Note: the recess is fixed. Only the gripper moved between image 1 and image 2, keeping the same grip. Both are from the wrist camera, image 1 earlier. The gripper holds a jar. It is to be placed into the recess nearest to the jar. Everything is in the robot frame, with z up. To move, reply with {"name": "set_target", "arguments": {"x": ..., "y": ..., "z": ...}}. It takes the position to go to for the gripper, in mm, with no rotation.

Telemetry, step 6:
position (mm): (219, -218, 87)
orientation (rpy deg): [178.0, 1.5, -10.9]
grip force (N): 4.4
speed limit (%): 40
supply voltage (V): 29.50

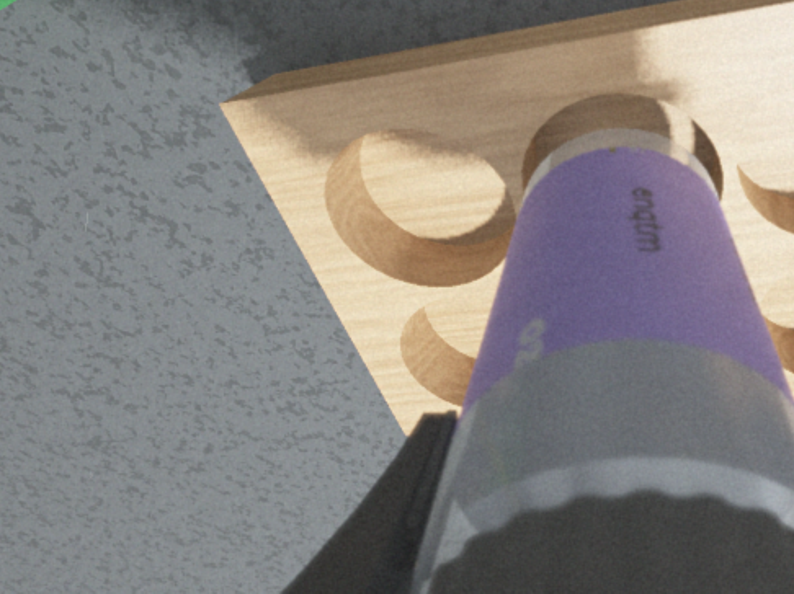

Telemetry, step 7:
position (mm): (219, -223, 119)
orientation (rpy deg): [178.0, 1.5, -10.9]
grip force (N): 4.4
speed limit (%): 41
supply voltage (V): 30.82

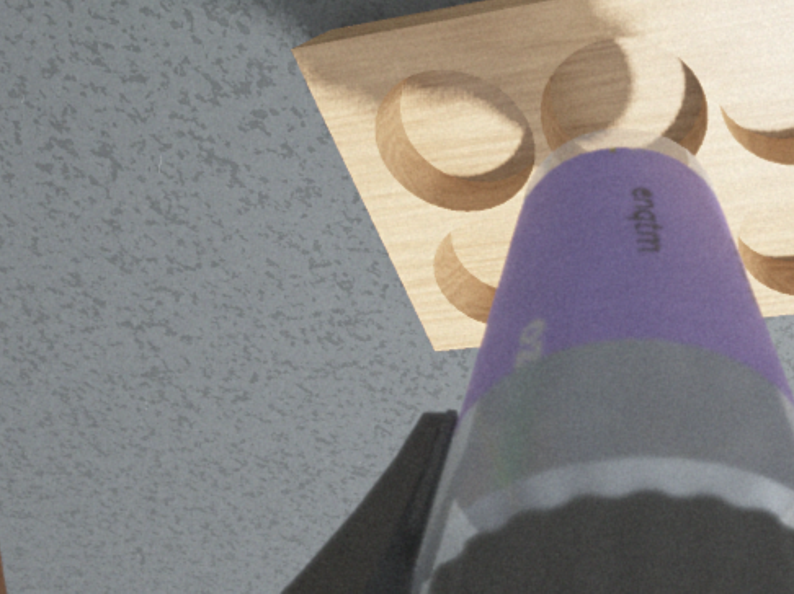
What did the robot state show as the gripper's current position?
(219, -223, 119)
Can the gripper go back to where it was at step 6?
{"name": "set_target", "arguments": {"x": 219, "y": -218, "z": 87}}
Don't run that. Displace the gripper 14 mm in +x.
{"name": "set_target", "arguments": {"x": 233, "y": -223, "z": 119}}
